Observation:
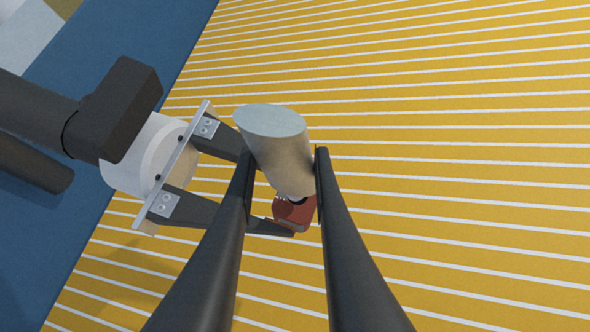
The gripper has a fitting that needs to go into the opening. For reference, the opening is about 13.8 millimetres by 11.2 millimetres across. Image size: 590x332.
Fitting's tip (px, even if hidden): (295, 192)
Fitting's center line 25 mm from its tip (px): (290, 177)
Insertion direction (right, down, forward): [0.00, 0.38, 0.93]
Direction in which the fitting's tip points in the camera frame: [0.14, 0.42, 0.90]
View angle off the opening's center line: 16°
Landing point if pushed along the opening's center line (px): (295, 196)
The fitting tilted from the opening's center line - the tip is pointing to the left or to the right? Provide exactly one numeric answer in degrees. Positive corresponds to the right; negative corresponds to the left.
8
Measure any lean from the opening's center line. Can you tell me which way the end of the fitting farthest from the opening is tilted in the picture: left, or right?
Left
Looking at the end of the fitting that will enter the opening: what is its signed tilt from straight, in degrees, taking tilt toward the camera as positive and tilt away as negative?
3°
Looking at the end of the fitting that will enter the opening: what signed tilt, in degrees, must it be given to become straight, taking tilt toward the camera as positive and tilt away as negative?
-3°
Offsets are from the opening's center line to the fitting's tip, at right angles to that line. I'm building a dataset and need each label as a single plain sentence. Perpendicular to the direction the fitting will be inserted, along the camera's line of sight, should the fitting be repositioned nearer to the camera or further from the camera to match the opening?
It should be repositioned further from the camera.
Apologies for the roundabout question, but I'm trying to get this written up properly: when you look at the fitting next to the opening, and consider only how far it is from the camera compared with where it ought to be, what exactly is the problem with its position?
It's too close to the camera
